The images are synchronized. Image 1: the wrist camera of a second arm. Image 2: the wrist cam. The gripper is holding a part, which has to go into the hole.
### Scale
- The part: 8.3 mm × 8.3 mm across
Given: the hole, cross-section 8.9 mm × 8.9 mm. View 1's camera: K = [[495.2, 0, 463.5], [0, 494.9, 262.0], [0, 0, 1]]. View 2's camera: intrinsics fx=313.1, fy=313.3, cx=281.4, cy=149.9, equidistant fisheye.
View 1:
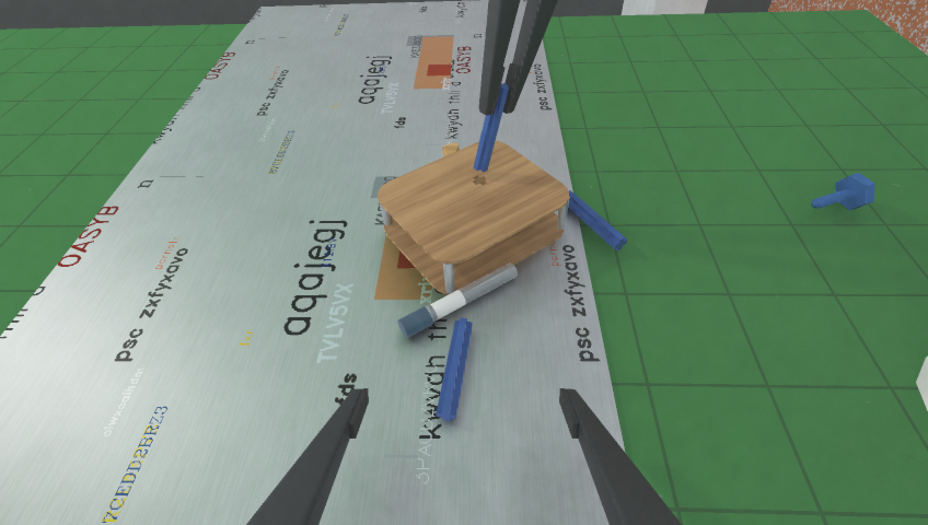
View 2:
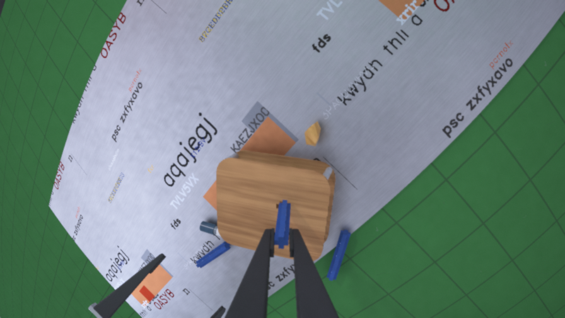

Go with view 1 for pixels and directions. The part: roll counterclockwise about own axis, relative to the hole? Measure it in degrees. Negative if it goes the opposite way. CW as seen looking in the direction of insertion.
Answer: 2
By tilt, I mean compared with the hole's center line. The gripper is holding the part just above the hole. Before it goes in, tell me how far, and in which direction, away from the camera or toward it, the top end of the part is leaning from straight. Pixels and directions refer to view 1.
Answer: 7 degrees, away from the camera
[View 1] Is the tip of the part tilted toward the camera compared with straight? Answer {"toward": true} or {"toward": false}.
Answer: {"toward": true}
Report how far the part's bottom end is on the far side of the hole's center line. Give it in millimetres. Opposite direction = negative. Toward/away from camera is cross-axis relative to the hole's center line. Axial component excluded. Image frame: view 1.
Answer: 5.5
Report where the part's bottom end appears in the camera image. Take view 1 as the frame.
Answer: (480, 168)
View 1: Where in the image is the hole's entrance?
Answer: (480, 180)
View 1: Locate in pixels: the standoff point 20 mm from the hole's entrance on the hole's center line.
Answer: (480, 150)
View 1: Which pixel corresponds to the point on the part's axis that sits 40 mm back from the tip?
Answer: (497, 100)
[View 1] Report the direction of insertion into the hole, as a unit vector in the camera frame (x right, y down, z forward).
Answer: [0.04, 0.68, 0.73]
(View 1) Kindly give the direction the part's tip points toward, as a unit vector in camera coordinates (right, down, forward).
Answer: [-0.20, 0.75, 0.63]
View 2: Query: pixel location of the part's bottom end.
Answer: (284, 205)
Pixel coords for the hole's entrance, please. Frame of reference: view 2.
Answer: (281, 207)
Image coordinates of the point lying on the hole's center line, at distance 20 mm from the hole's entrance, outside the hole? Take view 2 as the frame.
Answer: (272, 218)
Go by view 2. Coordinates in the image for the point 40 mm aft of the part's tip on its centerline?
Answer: (281, 235)
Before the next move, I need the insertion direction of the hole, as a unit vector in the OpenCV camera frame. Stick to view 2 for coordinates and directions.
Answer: [0.30, -0.24, 0.92]
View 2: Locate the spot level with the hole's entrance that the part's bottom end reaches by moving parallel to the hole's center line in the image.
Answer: (286, 202)
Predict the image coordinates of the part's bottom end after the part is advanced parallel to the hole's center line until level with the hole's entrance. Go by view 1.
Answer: (480, 174)
